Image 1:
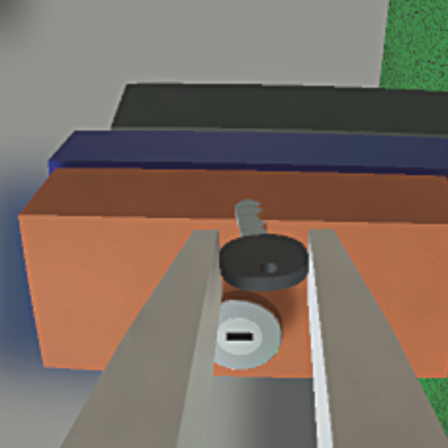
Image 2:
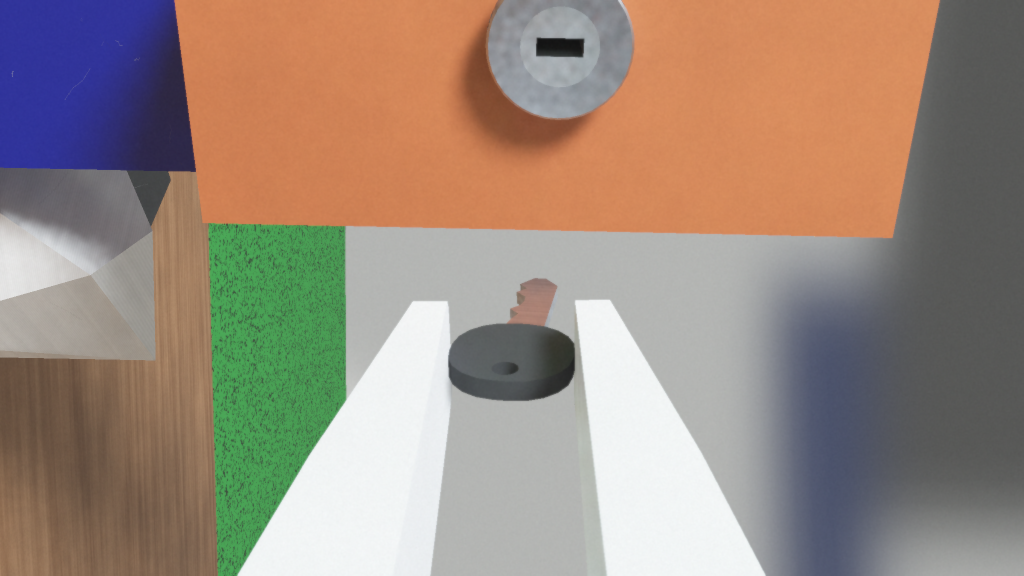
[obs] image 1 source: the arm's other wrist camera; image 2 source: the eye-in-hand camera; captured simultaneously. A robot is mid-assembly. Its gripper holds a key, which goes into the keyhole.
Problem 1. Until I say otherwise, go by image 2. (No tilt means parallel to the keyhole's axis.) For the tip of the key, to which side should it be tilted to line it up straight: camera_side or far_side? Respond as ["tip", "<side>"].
["tip", "camera_side"]
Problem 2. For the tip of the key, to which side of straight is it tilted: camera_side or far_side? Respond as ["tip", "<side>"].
["tip", "far_side"]
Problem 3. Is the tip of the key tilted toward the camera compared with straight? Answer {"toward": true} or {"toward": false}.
{"toward": false}
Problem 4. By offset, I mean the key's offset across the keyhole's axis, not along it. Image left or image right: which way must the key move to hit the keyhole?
Image right
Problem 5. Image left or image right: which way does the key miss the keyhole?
Image left
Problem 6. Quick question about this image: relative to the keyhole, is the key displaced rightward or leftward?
It's displaced leftward.
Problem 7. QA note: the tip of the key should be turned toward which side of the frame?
Left
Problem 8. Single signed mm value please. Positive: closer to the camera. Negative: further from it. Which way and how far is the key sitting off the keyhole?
-41.3
